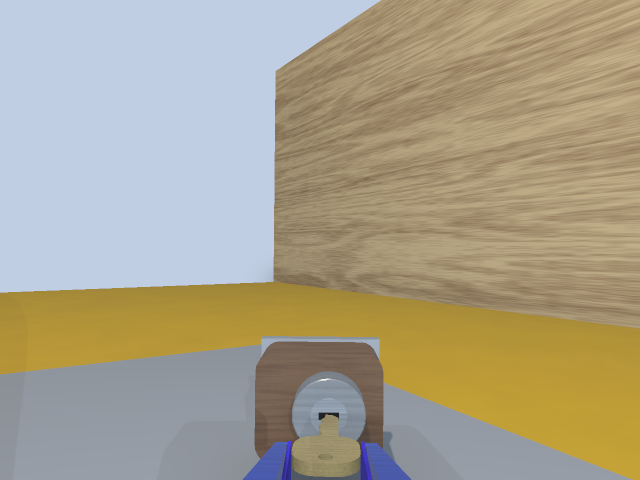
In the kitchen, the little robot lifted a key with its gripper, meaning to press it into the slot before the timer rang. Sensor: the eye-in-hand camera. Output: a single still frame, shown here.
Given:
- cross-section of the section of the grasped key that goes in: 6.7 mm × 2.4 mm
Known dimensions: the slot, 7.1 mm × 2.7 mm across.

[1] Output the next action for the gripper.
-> Swing the key's rear end 2 degrees further from the camera, pivoting on its leading end. Then guide it straight in.
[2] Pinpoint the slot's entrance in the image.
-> (328, 416)
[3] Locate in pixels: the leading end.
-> (328, 418)
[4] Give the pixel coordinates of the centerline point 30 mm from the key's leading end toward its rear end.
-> (326, 454)
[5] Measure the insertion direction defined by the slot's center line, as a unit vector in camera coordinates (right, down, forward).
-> [0.02, 0.02, 1.00]
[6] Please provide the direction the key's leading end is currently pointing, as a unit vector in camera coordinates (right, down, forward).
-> [0.04, 0.06, 1.00]
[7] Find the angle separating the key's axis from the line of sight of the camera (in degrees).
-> 18 degrees
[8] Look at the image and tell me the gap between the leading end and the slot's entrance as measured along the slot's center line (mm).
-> 1.9 mm
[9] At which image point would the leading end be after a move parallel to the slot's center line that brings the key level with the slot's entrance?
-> (328, 416)
